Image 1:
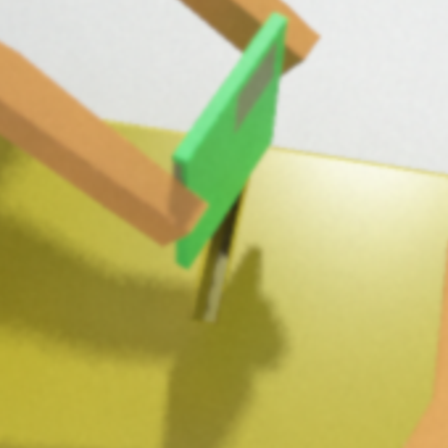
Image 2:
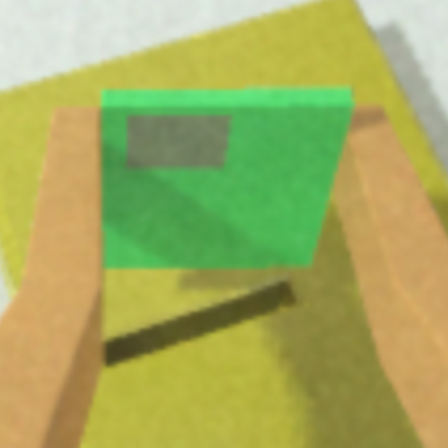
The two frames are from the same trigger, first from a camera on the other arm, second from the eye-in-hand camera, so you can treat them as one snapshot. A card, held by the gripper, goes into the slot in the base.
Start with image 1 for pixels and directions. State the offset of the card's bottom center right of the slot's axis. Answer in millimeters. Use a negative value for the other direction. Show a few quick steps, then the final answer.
Bottom at (225, 201), slot at (219, 244)
Gap along the axis ≈ 14.5 mm
Pushed straight in, it lands at (229, 247)
Its miss has a component of 9.3 px right
Scale that way ≈ 6.5 px/mm
Offset = 9.3 / 6.5 = 1.4 mm
Answer: 1.4
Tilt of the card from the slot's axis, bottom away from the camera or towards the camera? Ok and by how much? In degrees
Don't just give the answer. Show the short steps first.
If it were straight, the card would be seen about 29° from end-on
It's seen about 26° from end-on
Its top leans 29 - 26 = 3° towards the camera, so its bottom points away from the camera
Answer: 3 degrees away
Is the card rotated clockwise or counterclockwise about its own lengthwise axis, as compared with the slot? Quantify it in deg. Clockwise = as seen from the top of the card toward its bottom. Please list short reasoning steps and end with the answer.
Across its bottom, its midline runs from (219, 198) to (231, 205)
Matched to the slot, that would run from (218, 200) to (232, 203)
So it's rolled about 19° clockwise
Answer: 19 degrees clockwise
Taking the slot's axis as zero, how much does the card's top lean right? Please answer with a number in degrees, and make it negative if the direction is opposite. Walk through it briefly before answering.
Bottom at (225, 201)
30 mm back along its center line: (231, 92)
If it were straight, that would be at (215, 83)
The difference has a component of 15.0 px right
At about 8.17 px/mm, that's 15.0 / 8.17 = 1.8 mm
Its top leans asin(1.8 / 30) = 3° that way, so its bottom points left
Answer: 3
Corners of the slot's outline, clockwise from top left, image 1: (225, 172), (246, 175), (214, 320), (191, 316)
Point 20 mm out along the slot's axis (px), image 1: (213, 179)
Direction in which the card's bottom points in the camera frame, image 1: [-0.16, 0.49, 0.85]
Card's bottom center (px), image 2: (204, 261)
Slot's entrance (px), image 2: (199, 321)
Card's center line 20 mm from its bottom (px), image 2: (218, 165)
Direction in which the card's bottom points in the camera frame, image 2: [0.00, 0.64, 0.76]
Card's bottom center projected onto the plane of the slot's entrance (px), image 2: (196, 309)
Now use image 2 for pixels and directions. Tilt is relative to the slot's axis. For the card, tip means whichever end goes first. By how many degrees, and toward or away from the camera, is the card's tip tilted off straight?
4 degrees, toward the camera.
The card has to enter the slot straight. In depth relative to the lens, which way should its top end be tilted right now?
Toward the lens
